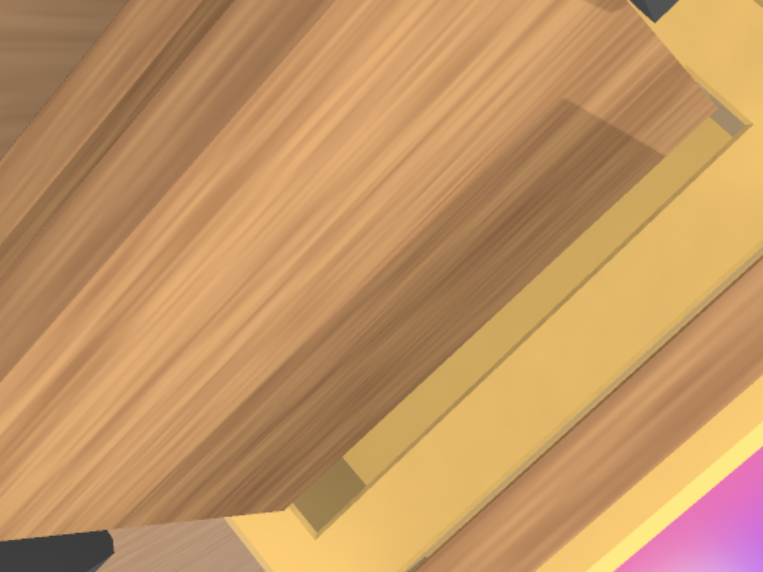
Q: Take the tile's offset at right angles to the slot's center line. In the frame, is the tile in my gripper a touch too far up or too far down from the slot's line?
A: up
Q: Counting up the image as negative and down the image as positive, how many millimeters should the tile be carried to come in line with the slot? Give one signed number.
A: +1.2 mm
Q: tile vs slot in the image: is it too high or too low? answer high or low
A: high
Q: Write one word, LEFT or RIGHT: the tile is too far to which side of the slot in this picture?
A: LEFT
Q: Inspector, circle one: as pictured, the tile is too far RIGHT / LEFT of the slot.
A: Left
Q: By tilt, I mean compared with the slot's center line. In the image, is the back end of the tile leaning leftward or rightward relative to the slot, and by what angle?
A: Leftward, 10°
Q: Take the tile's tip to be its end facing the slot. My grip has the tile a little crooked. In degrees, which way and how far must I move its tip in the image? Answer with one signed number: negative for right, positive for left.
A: 10°
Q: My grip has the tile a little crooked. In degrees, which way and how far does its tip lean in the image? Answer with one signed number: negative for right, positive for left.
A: -10°
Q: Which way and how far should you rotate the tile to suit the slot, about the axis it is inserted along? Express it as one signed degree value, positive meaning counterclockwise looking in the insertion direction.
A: +2°
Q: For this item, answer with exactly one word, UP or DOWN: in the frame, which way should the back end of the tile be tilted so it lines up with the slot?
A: DOWN
